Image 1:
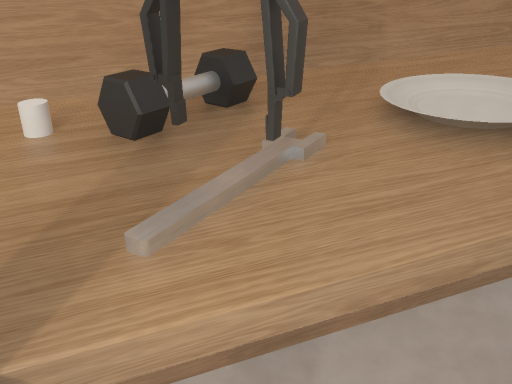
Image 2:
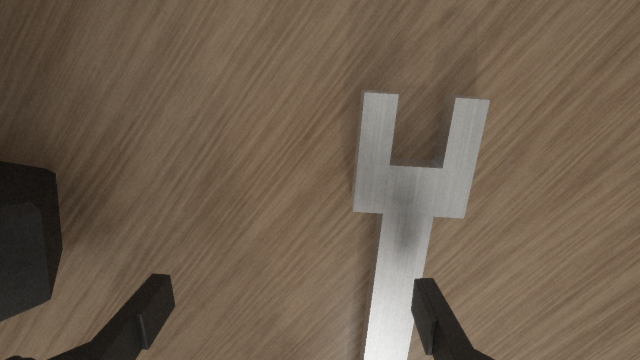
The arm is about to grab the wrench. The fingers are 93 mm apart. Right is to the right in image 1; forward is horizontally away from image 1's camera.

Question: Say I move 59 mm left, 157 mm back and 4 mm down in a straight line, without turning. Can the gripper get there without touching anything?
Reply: Yes
